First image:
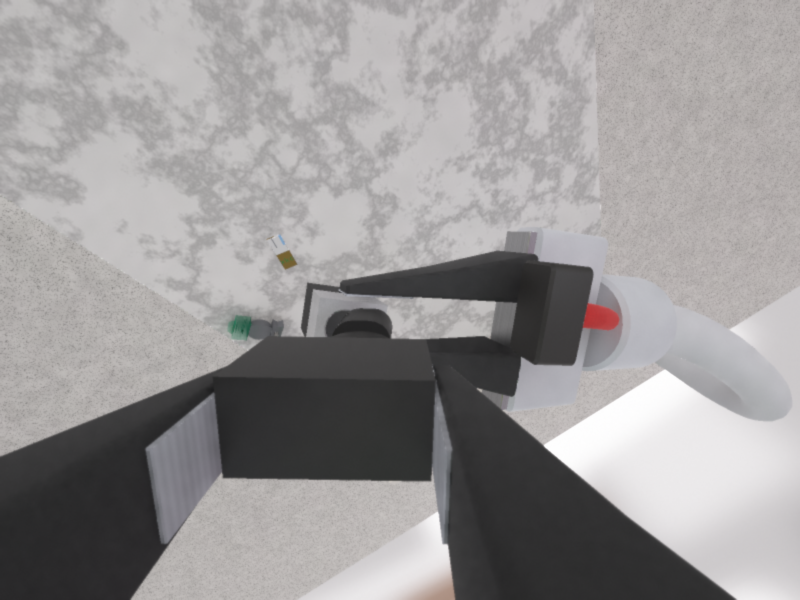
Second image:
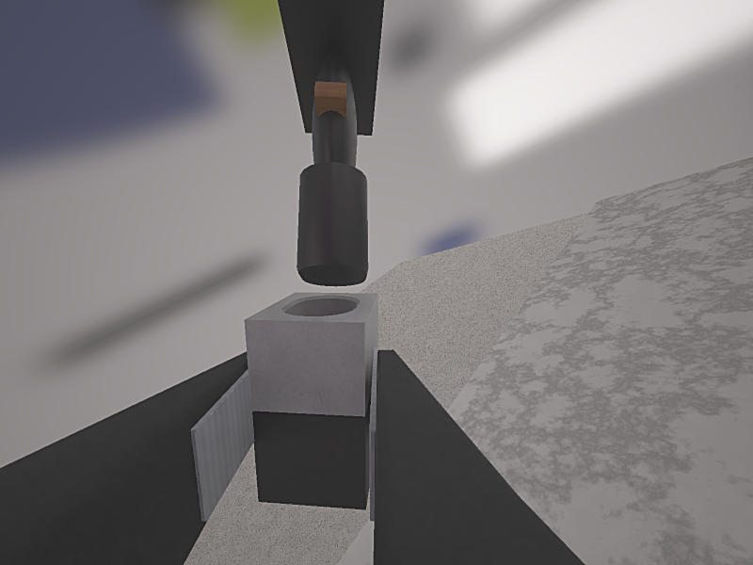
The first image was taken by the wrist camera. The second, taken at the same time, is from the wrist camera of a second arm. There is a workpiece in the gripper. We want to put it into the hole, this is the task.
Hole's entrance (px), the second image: (323, 304)
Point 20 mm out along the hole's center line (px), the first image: (362, 342)
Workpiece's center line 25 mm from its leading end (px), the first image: (360, 342)
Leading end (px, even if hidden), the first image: (367, 325)
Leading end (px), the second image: (333, 277)
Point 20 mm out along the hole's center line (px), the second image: (320, 226)
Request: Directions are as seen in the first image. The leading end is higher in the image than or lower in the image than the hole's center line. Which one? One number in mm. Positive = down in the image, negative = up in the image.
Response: -3.1
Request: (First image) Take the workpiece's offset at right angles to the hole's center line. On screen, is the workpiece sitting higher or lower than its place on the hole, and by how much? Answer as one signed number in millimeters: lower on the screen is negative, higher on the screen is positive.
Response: +3.1 mm
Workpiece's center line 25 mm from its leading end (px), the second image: (334, 182)
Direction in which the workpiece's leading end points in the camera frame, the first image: [0.00, -0.20, 0.98]
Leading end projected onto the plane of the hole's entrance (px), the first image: (362, 321)
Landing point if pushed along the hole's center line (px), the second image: (334, 309)
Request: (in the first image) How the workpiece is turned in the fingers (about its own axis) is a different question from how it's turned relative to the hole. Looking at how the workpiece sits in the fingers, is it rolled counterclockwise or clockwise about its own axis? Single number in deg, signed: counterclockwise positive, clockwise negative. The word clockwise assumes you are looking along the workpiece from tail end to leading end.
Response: -0.8
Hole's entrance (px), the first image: (350, 329)
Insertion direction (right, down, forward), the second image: [0.00, 0.98, 0.18]
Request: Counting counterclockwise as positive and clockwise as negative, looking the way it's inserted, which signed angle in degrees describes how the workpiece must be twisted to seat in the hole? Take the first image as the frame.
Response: -10.0°
